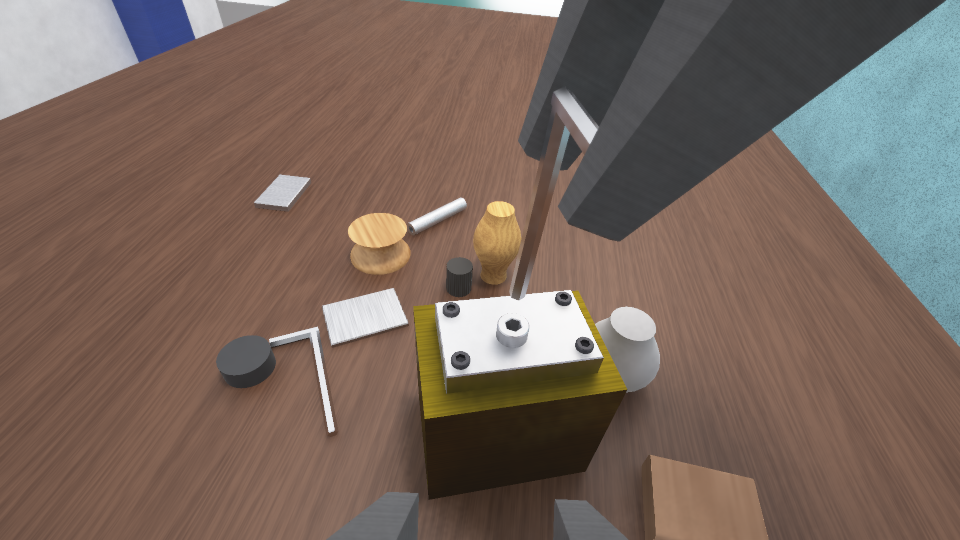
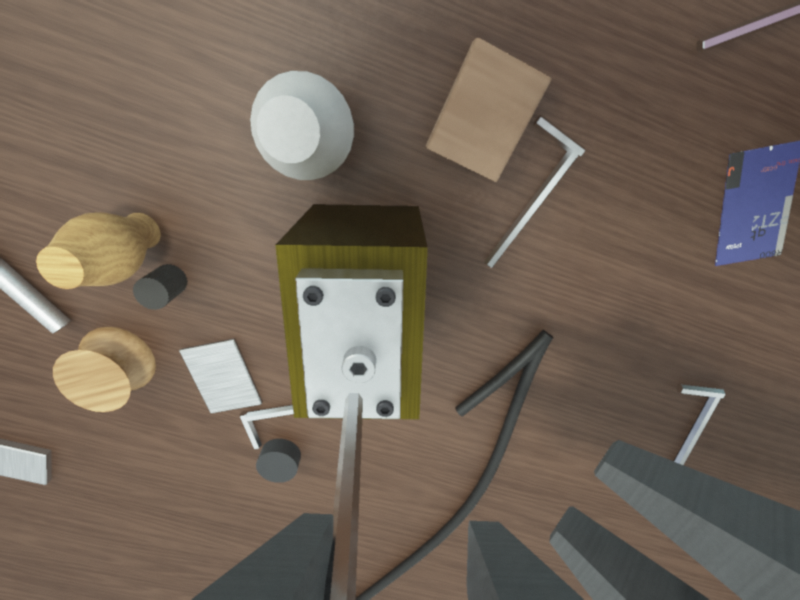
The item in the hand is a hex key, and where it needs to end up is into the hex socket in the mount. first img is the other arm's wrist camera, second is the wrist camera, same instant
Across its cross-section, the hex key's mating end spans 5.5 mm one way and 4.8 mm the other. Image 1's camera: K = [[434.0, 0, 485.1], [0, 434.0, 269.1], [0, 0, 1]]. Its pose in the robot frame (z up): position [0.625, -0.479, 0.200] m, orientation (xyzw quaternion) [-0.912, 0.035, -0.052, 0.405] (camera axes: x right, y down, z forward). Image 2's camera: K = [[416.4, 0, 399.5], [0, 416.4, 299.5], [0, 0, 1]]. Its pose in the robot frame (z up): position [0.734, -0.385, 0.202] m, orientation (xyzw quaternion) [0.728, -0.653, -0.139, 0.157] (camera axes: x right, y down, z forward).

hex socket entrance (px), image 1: (513, 324)
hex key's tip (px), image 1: (516, 295)
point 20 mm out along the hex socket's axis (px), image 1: (520, 283)
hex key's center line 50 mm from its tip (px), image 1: (550, 162)
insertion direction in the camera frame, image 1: [-0.07, 0.74, 0.67]
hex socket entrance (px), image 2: (358, 369)
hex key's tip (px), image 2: (354, 398)
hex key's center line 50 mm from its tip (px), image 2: (343, 552)
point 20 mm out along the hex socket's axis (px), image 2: (352, 408)
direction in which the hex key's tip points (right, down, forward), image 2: [-0.06, -0.37, 0.93]
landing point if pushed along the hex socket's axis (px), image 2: (358, 371)
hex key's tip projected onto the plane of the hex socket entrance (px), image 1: (512, 324)
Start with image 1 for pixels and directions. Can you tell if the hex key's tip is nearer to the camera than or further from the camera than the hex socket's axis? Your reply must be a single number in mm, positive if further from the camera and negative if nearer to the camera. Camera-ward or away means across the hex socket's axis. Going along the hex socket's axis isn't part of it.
-0.2
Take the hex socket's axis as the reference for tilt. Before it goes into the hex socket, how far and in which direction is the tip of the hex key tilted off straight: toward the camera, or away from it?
2° away from the camera
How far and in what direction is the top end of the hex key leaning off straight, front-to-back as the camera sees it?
2° toward the camera
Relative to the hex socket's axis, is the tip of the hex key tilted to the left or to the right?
left
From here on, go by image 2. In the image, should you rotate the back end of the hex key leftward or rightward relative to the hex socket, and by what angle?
Leftward, 3°
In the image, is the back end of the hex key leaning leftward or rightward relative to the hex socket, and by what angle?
Rightward, 3°
